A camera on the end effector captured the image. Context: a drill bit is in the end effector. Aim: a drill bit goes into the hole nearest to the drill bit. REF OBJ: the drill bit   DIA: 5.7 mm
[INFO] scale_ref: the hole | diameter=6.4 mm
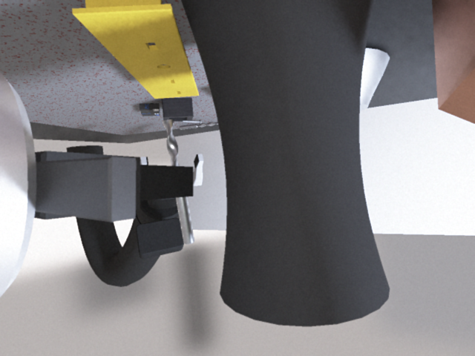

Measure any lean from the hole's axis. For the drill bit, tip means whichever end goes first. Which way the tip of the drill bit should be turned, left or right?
It should be turned to the right.
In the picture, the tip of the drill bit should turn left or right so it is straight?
right
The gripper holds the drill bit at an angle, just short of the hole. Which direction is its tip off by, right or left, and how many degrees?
Left, 5 degrees
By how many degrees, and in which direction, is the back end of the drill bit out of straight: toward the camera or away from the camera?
4°, away from the camera
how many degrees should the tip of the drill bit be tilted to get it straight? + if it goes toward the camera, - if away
-4°
